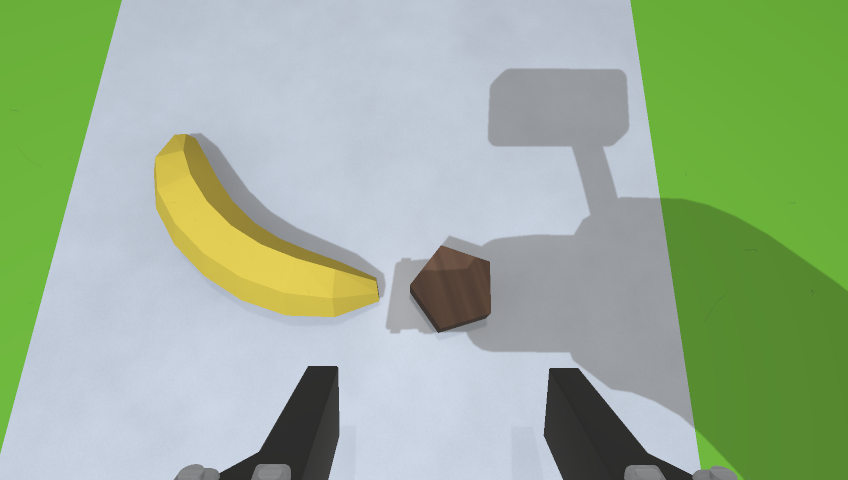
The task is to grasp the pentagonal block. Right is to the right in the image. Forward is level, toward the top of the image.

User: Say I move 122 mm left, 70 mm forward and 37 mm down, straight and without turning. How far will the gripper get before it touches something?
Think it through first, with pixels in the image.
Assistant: Path of the gripper's tip: (443, 402) to (144, 224)
Height above the table: 78 mm to 41 mm
Nothing is in the way.
Answer: All the way
